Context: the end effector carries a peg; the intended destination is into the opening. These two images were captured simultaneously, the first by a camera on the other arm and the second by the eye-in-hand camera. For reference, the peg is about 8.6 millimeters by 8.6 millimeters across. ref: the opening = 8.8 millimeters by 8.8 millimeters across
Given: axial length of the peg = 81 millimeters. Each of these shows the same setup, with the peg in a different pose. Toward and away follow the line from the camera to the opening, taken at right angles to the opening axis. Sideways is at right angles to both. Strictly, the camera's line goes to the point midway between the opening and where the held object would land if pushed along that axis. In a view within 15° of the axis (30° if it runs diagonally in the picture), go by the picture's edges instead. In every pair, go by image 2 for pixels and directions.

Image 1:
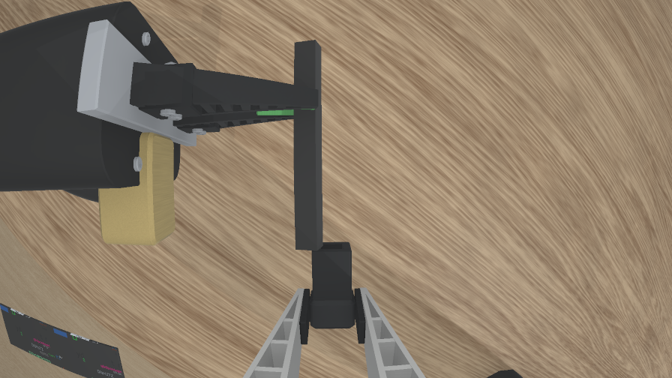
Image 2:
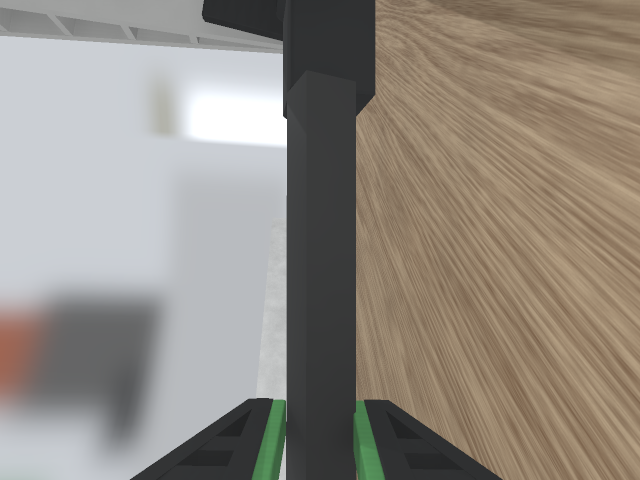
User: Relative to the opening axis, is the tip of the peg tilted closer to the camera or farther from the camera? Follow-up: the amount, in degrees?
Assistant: 0°
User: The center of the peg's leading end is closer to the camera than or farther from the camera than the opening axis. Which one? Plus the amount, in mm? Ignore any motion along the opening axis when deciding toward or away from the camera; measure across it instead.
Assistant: Closer, 9 mm
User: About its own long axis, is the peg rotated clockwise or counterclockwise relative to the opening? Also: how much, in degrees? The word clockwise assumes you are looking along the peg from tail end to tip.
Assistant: Clockwise, 14°
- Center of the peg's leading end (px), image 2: (320, 87)

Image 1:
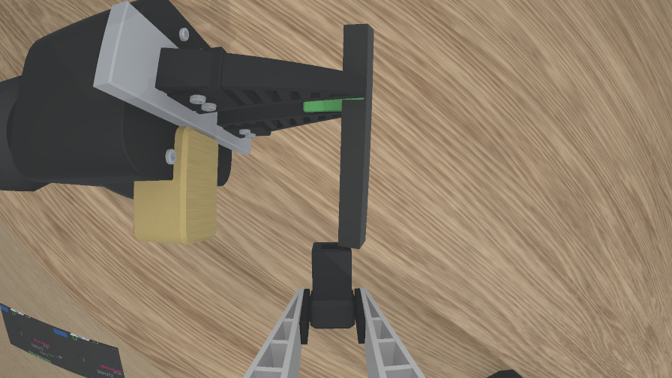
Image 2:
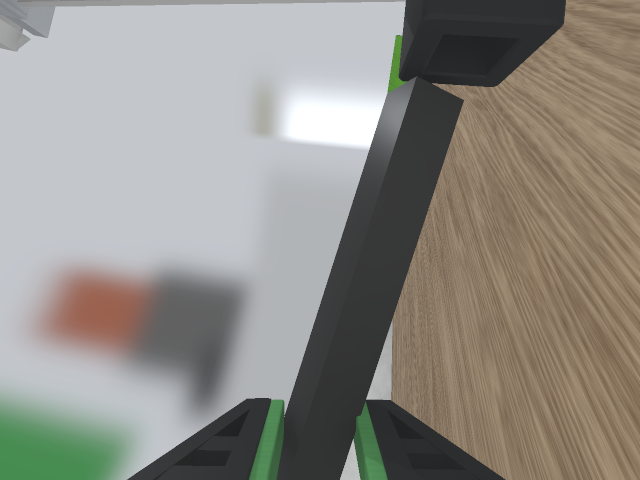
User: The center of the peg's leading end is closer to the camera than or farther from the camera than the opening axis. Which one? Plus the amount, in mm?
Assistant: Farther, 7 mm
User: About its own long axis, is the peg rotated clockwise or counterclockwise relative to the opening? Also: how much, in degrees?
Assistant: Clockwise, 21°
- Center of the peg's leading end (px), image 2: (423, 96)

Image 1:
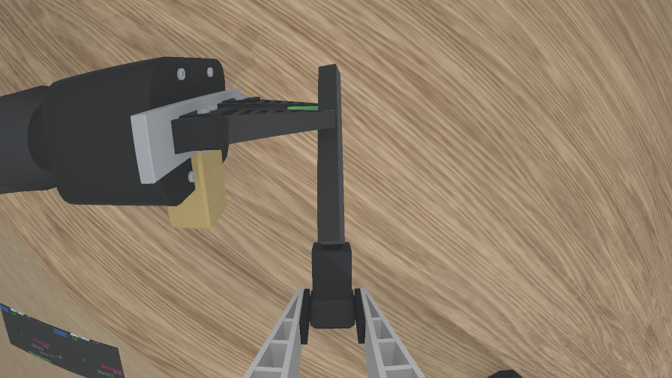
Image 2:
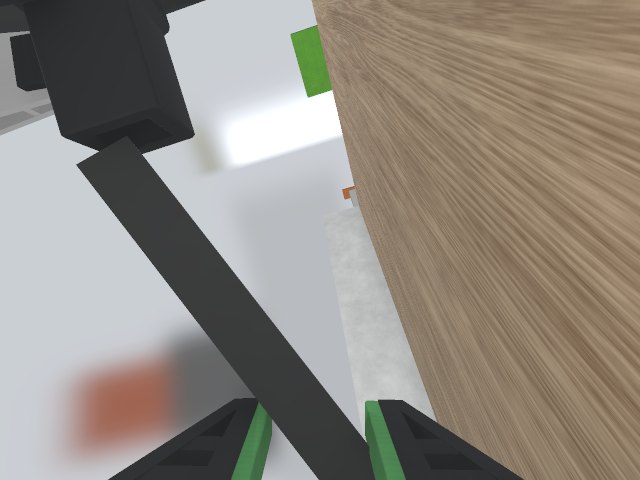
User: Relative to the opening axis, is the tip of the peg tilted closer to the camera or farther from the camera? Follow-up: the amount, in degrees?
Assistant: Farther, 10°
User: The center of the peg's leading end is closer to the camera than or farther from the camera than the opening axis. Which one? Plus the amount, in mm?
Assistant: Farther, 2 mm
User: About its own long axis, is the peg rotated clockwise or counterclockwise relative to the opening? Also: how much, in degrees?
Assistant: Clockwise, 15°
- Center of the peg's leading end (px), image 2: (113, 160)

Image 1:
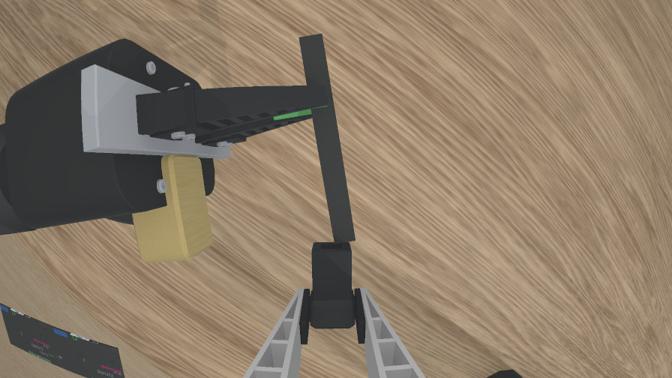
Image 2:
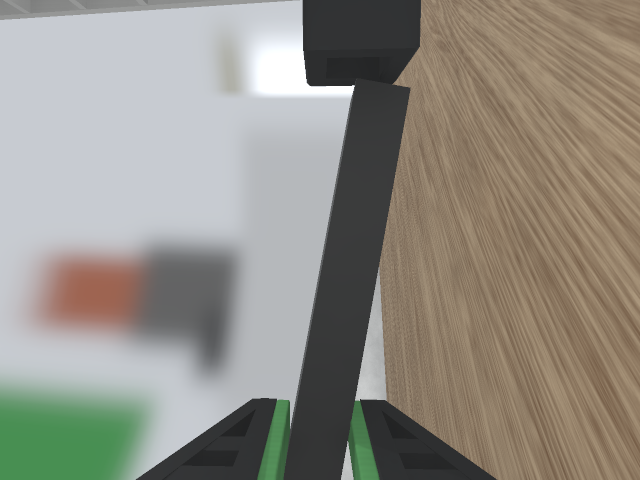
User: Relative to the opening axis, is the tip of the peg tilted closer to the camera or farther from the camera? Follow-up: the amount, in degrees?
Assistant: Farther, 11°
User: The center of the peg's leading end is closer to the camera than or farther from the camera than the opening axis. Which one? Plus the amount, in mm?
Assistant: Farther, 6 mm
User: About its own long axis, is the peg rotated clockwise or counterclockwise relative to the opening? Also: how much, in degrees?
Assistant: 0°
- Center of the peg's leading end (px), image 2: (378, 95)
